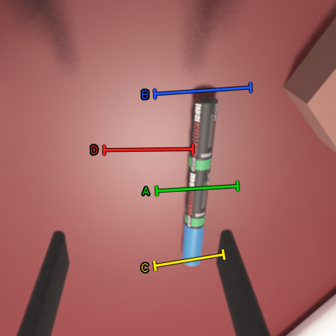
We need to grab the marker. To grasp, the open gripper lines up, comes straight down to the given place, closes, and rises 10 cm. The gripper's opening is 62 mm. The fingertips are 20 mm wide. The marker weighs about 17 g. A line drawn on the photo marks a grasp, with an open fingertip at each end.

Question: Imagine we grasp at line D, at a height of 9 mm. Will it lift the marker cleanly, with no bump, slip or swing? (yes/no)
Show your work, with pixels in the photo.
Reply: Open fingertips: [104, 150] and [192, 149]
Way in: a finger hits the marker at [199, 142].
Answer: no
